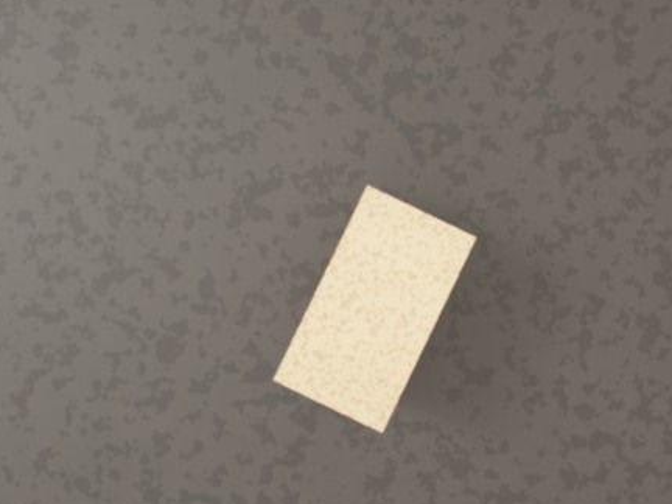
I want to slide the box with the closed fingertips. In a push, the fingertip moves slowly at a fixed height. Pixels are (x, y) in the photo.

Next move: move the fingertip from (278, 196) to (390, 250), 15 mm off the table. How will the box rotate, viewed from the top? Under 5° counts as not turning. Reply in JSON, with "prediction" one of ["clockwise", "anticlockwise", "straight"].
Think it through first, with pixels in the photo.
In the photo, it goes mostly right.
The center of mass is at (378, 302).
The push's line passes above the center of mass.
Pushing right, above the center of mass, turns it clockwise.
Answer: {"prediction": "clockwise"}
